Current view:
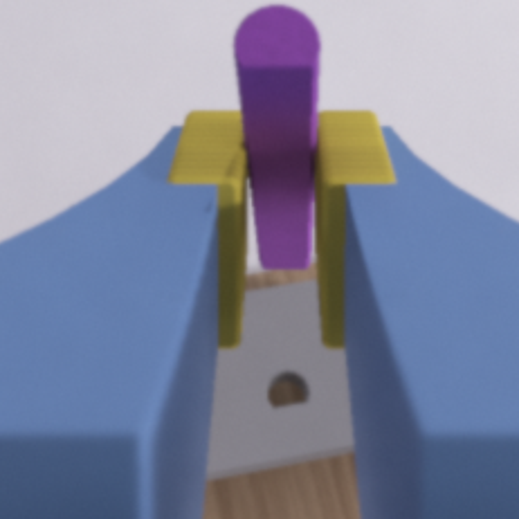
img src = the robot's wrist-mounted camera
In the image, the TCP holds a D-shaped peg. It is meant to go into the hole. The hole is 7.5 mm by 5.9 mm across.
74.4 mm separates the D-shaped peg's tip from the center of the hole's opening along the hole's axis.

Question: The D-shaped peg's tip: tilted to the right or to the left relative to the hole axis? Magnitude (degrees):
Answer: 3° right
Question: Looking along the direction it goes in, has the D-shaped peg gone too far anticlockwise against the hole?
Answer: No
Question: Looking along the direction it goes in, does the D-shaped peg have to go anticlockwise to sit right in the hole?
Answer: Yes
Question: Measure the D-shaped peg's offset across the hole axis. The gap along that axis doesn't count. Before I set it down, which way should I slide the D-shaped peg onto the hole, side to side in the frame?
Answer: Right
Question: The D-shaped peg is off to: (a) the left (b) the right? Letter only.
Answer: a
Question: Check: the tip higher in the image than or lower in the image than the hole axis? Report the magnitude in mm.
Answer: 0.4 mm higher
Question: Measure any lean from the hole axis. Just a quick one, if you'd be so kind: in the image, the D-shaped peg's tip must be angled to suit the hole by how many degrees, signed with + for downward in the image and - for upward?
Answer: +6°
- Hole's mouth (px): [287, 392]
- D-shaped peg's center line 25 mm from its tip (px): [283, 205]
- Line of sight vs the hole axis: 14°
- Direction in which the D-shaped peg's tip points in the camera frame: [0.01, 0.42, 0.91]
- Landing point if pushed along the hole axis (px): [267, 390]
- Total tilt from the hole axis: 7°
